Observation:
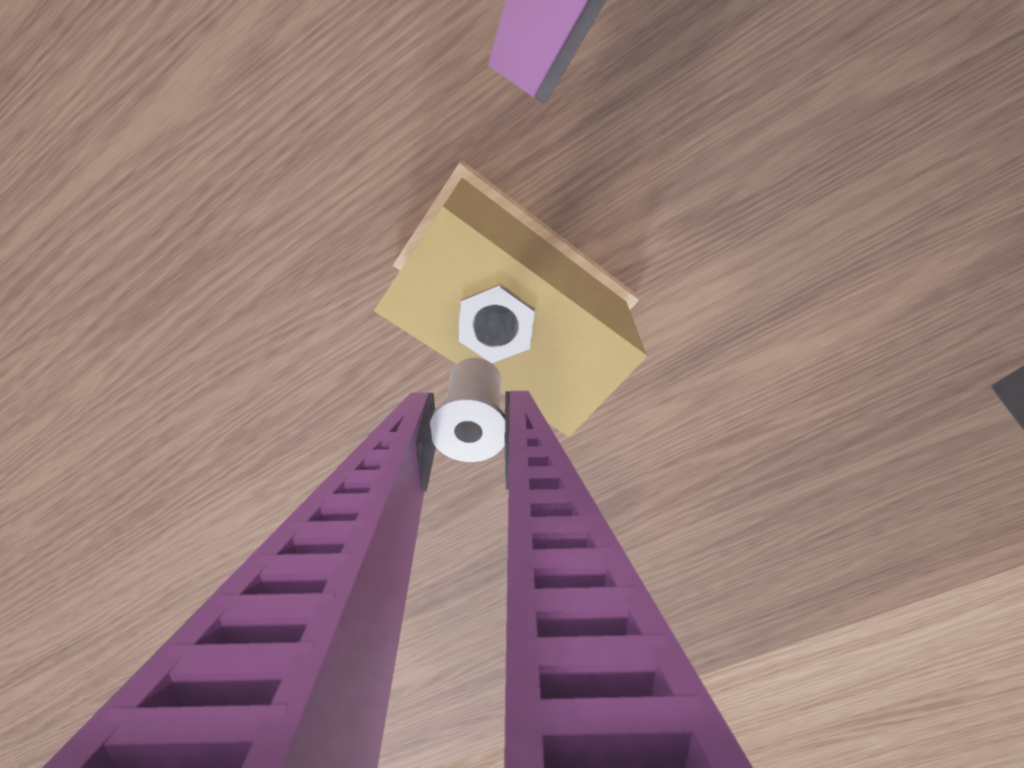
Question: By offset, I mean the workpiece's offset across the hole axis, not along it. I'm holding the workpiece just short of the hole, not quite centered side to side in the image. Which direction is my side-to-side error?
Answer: Leftward.
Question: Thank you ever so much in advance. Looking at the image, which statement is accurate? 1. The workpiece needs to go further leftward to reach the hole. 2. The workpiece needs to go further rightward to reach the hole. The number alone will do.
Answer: 2
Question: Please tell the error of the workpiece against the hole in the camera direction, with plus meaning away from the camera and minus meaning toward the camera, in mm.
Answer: -4.9 mm
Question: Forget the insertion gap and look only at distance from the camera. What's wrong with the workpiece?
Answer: Too close to the camera.
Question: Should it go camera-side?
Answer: No.
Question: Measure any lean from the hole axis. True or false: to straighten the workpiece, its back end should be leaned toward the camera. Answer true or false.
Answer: true
